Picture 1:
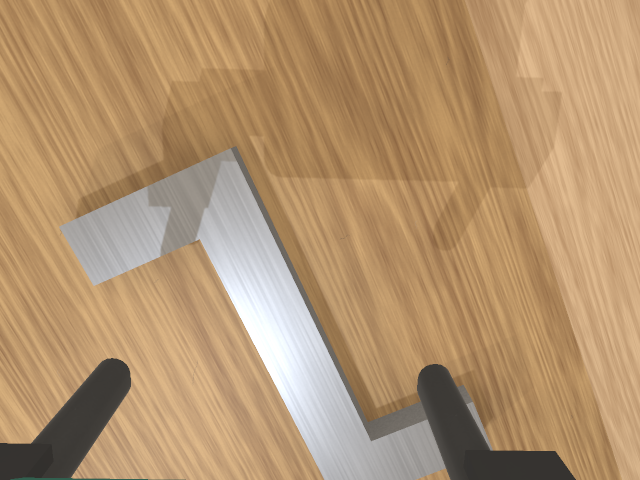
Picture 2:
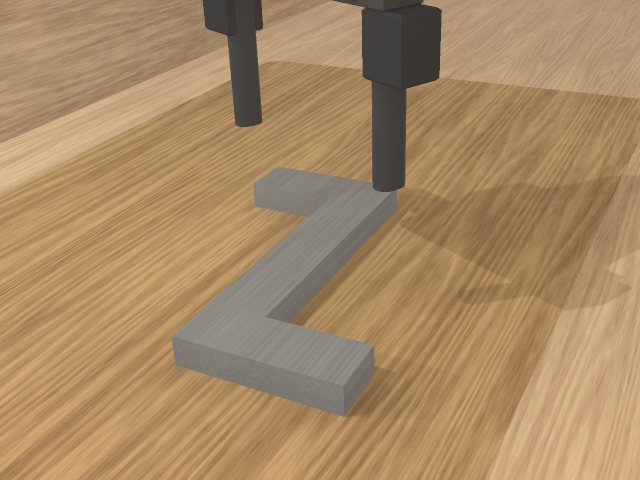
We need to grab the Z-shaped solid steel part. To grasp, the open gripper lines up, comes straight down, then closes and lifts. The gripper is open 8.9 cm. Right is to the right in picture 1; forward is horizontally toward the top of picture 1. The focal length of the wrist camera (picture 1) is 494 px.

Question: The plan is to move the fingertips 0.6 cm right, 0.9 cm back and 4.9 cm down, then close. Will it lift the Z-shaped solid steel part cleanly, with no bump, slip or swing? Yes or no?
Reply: No
